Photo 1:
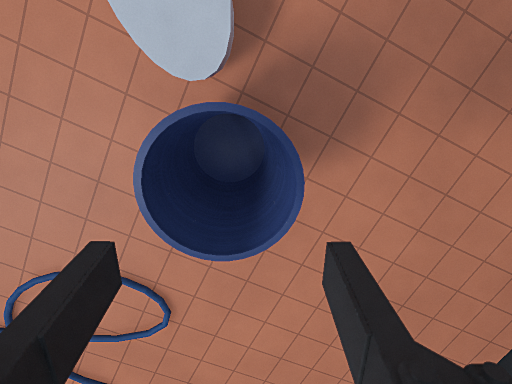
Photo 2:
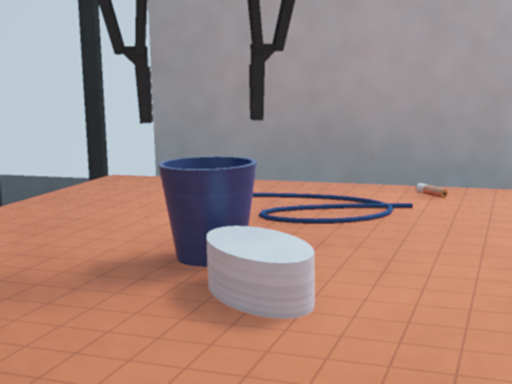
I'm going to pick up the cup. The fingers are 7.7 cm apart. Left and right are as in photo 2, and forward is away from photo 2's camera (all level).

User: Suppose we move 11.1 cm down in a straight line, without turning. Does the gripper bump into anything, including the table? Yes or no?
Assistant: Yes
